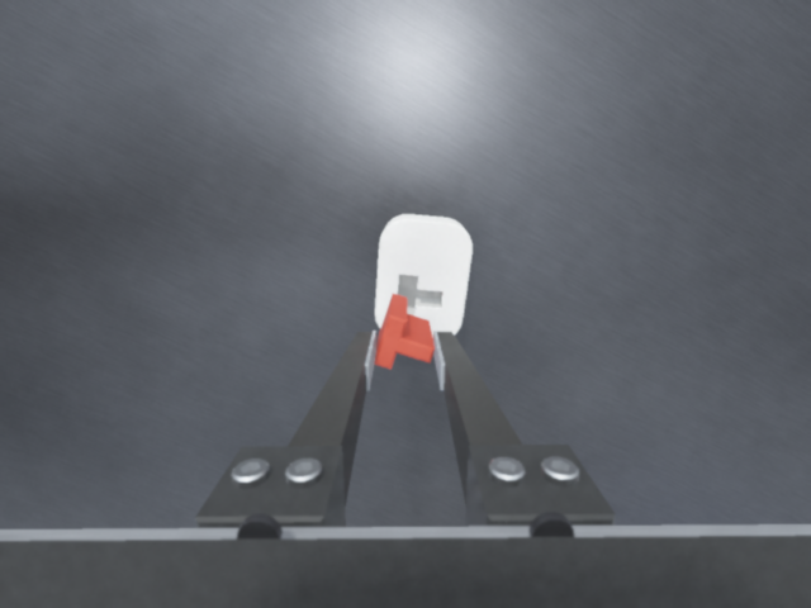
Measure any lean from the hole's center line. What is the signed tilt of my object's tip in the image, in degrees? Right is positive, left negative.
-2°
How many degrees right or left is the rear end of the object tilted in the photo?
2° right.
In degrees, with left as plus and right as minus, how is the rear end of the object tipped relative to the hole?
-2°
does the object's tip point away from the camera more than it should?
yes
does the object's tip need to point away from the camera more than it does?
no
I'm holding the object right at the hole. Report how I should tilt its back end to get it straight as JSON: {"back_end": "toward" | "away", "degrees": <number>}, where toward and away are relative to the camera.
{"back_end": "away", "degrees": 5}
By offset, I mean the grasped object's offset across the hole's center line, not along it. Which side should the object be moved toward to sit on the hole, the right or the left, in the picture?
right
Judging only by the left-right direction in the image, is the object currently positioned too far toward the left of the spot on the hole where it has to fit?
Yes
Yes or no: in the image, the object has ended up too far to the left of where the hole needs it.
Yes
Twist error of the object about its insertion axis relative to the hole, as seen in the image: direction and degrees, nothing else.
clockwise 13°
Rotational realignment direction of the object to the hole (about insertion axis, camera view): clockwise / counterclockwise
counterclockwise
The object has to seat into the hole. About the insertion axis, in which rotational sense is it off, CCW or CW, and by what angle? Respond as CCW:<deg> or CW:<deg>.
CW:13
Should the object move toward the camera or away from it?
toward
